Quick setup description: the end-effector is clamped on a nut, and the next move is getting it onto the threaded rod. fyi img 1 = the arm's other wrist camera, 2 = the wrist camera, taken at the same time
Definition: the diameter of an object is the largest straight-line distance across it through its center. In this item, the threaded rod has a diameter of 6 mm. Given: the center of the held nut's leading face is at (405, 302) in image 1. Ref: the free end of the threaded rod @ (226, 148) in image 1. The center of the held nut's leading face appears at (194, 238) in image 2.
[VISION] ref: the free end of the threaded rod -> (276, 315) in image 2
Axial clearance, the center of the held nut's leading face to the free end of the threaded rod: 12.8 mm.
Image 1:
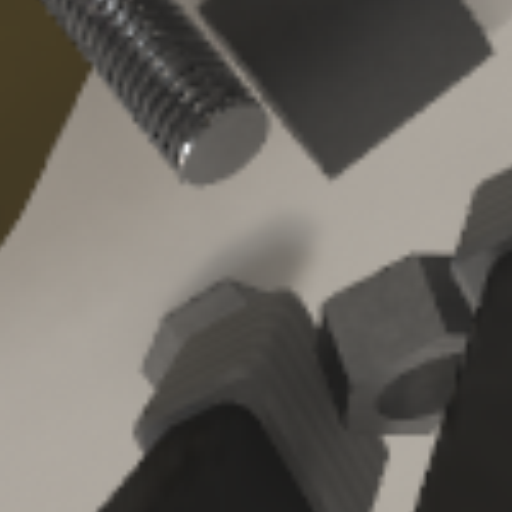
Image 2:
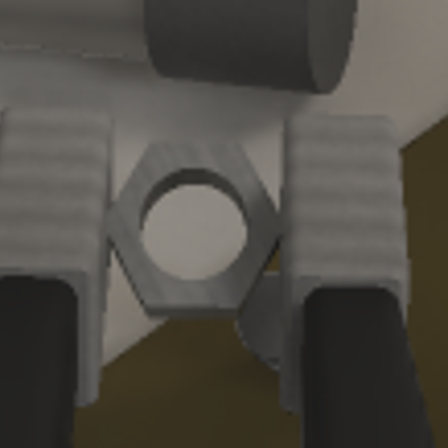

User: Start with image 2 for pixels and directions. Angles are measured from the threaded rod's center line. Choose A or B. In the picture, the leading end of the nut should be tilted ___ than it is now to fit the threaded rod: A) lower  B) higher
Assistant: A

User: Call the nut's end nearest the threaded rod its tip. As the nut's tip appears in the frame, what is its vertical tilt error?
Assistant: Tip tilted up

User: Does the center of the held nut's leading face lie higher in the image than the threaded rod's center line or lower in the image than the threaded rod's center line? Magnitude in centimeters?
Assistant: higher, 0.2 cm

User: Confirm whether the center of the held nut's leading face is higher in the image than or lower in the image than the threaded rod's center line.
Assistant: higher

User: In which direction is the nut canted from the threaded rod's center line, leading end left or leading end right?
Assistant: left

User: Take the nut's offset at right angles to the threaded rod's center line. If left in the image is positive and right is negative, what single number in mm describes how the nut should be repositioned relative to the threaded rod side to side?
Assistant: -2 mm

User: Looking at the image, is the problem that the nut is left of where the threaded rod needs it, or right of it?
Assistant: It's left of it.
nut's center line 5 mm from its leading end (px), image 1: (436, 384)
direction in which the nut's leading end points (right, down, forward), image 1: [-0.36, -0.80, 0.47]
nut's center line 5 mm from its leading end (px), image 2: (193, 223)
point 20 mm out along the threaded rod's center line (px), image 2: (190, 248)
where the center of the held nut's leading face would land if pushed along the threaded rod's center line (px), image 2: (249, 281)
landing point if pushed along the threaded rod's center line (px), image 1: (270, 136)
